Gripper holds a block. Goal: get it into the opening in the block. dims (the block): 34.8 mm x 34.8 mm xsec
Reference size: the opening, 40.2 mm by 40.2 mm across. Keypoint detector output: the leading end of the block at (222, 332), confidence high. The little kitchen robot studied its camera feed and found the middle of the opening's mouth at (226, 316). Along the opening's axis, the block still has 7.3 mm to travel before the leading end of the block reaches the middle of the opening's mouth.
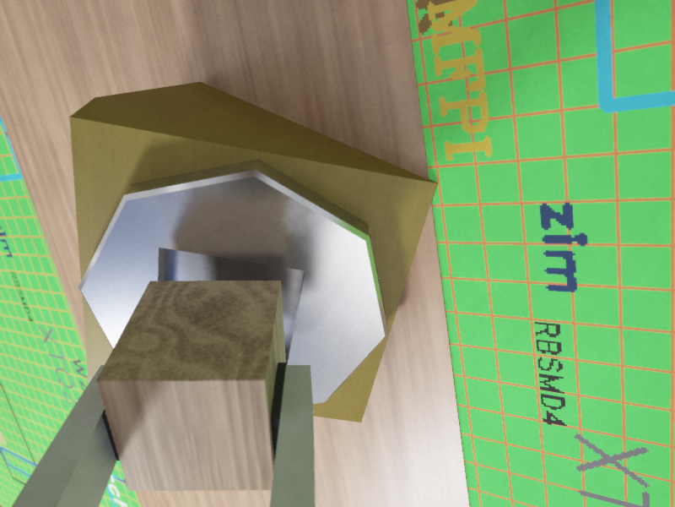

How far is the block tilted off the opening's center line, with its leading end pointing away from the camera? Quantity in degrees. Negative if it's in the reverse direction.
2
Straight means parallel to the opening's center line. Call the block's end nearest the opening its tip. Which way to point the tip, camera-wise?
Toward the camera.
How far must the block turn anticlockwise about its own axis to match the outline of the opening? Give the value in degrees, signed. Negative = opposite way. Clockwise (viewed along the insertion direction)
-11
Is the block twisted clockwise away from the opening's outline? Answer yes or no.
No
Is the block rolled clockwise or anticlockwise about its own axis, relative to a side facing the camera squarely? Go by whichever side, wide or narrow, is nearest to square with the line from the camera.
Anticlockwise
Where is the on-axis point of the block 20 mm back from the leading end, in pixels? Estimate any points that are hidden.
(208, 382)
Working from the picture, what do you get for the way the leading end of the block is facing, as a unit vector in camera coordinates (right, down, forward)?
[-0.01, -0.49, 0.87]
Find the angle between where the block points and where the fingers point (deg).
2
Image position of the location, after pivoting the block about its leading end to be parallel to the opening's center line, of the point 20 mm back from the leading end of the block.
(208, 384)
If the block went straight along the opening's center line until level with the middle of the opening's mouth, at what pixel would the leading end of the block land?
(226, 316)
